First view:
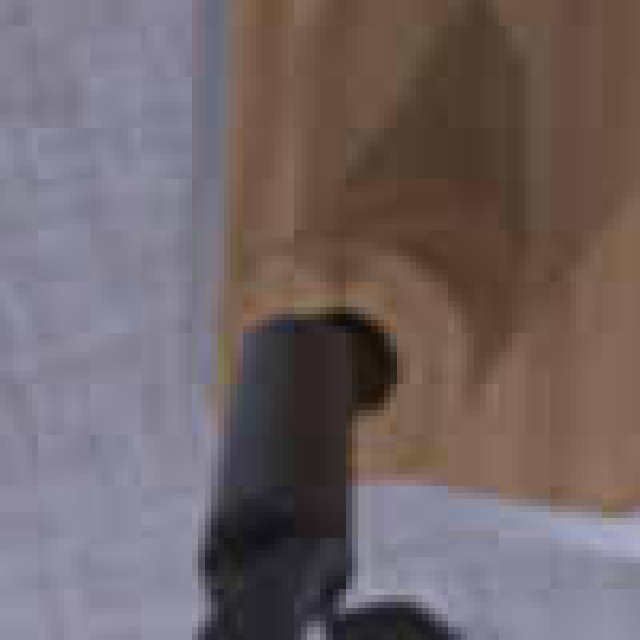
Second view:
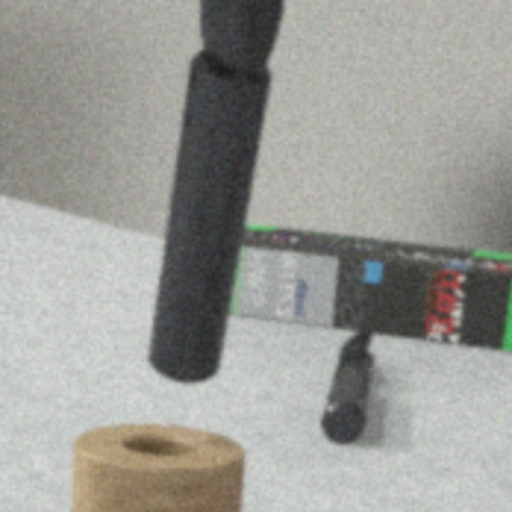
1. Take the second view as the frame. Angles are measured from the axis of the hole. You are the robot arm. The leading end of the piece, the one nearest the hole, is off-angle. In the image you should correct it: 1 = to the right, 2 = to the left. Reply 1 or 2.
1
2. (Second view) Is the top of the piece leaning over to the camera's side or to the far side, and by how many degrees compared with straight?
To the camera's side, 15 degrees.
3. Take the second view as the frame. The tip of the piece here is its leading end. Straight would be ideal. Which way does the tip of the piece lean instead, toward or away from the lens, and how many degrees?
Away from the lens, 15°
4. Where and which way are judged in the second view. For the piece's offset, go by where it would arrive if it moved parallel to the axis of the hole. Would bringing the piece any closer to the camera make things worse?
No
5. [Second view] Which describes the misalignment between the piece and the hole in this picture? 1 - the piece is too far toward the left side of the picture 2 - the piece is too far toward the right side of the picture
2
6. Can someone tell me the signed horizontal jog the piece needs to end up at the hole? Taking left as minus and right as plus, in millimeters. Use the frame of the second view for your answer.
-2.7 mm
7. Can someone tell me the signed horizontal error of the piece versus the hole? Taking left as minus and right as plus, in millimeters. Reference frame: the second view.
+2.7 mm
